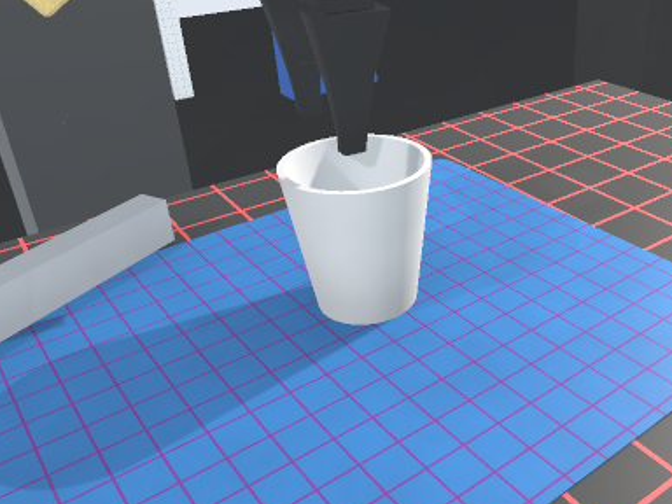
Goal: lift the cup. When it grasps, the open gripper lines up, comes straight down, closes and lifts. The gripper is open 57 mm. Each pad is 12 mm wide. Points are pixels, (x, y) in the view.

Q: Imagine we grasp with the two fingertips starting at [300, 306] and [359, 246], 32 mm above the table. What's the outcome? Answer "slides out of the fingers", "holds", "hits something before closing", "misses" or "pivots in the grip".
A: holds
